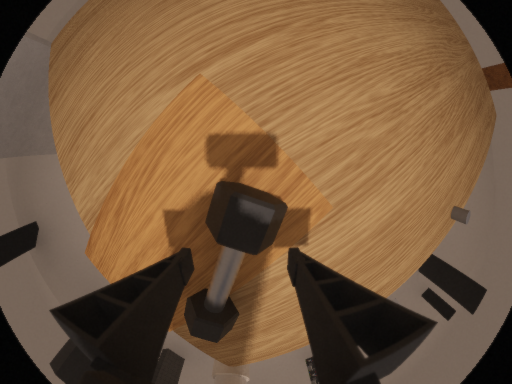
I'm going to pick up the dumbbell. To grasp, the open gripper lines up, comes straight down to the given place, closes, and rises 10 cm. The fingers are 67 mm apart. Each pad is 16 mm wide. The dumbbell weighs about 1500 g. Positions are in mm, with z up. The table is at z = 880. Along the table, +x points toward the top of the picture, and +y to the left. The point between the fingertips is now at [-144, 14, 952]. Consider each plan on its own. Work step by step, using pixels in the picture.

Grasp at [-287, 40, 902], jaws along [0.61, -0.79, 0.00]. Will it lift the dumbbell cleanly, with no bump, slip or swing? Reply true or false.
Open fingertips: [211, 330] and [246, 316]
Their height above the table: 22 mm
Way in: clear.
The fingers overlap it by 32 mm from their tips.
They meet a corner or a slope.
That's too steep for friction to hold.
Answer: false

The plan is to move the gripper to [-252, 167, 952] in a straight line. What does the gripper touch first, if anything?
Path of the gripper's tip: [239, 260] to [122, 317]
Height above the table: 72 mm to 72 mm
Nothing is in the way.
Answer: Nothing

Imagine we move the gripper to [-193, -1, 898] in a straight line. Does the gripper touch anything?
Path of the gripper's tip: [239, 260] to [258, 271]
Height above the table: 72 mm to 18 mm
After 46 mm, a finger hits the dumbbell at [217, 275].
Answer: Yes.
